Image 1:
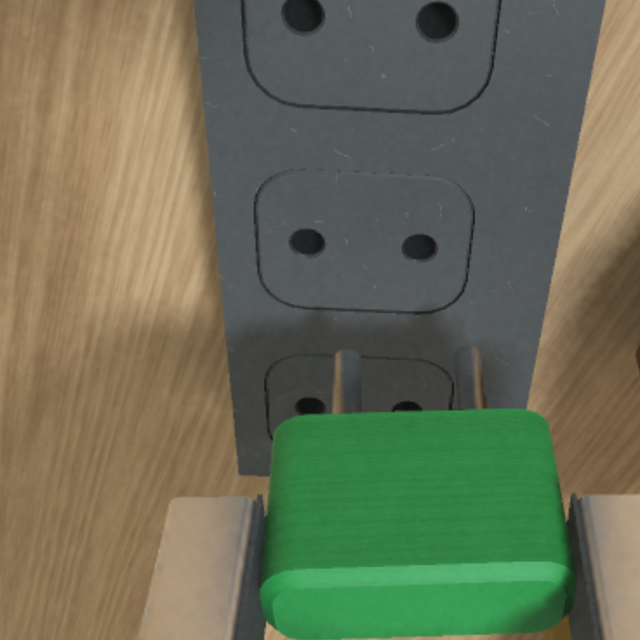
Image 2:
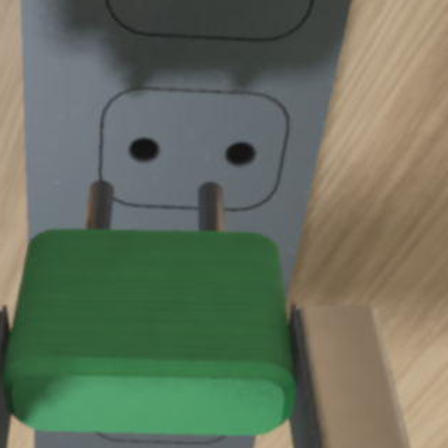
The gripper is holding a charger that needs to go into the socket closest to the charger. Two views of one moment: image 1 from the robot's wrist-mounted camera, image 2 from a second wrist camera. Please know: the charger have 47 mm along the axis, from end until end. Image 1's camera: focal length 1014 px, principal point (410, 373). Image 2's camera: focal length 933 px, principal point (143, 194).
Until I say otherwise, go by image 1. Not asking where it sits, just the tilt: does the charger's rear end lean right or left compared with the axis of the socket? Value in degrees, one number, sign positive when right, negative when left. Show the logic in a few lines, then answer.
Tip at (407, 355)
30 mm back along its center line: (414, 503)
If it were straight, that would be at (406, 503)
The difference has a component of 8.1 px right
At about 7.22 px/mm, that's 8.1 / 7.22 = 1.1 mm
Its rear end leans asin(1.1 / 30) = 2° that way, so its tip points left
Answer: 2
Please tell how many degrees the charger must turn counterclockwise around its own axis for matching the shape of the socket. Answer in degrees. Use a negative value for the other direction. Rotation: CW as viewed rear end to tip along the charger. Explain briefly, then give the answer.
Across its tip, its midline runs from (334, 357) to (479, 353)
Matched to the socket, that would run from (334, 353) to (479, 356)
So it's rolled about 4° counterclockwise
Answer: -4
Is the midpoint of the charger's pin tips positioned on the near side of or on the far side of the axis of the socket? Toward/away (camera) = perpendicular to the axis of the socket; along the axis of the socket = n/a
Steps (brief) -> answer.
Image 1: tip at (407, 355), socket at (363, 246)
Image 2: tip at (156, 188), socket at (192, 152)
Let g be the gap along the axis, d the offset away from image 1's camera, and s the offset to the right in image 1
s ≈ 7.7 mm
In image 1 it looks 16.8 mm out along the axis: 0.6 g + 0.8 d - 0.03 s = 16.8
In image 2 it looks 5.9 mm out along the axis: 0.6 g - 0.79 d - 0.11 s = 5.9
Solving: g = 19.8 mm, d = 6.5 mm
Answer: far side
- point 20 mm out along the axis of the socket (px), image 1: (359, 324)
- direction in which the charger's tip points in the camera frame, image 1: [-0.03, -0.70, 0.71]
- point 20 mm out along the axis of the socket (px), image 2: (197, 219)
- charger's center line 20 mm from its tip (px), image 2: (152, 267)
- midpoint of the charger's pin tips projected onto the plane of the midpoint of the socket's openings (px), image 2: (154, 124)
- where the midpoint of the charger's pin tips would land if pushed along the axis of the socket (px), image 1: (407, 277)
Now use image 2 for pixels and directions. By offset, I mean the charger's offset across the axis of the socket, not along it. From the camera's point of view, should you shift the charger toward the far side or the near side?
The far side
